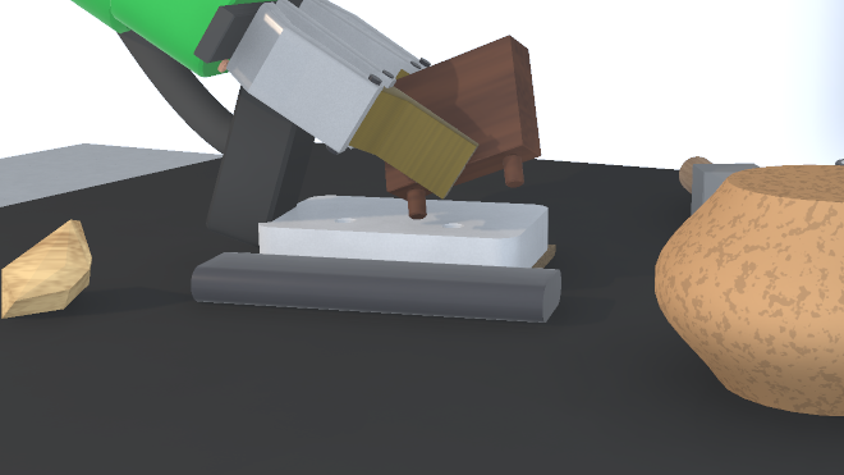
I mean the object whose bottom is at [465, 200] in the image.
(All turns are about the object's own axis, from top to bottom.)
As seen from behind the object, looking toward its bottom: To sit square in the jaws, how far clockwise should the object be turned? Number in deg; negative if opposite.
-15
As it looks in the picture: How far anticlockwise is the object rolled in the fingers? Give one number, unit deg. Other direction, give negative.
+15
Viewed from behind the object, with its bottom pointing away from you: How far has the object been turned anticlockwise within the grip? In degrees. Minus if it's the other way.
-15
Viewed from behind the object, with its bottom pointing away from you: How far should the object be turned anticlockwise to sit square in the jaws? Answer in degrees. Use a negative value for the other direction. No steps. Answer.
+15
